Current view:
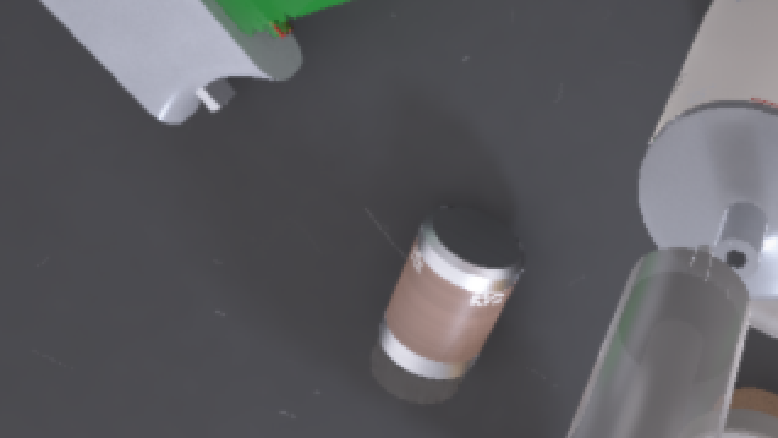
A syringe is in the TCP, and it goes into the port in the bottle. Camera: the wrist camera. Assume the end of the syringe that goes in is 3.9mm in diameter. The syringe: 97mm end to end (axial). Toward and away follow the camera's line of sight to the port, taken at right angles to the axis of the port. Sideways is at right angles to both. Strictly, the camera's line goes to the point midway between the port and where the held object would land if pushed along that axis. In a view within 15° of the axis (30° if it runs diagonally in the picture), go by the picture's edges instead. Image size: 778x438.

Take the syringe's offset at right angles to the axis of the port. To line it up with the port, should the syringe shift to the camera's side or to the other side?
the other side
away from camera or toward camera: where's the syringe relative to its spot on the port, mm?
toward camera, 1.2 mm
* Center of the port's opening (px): (735,259)
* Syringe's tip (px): (704,251)
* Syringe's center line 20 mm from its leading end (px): (685,313)
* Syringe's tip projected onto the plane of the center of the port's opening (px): (707,244)
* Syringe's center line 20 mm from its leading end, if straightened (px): (685,313)
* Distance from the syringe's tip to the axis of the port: 6.1 mm
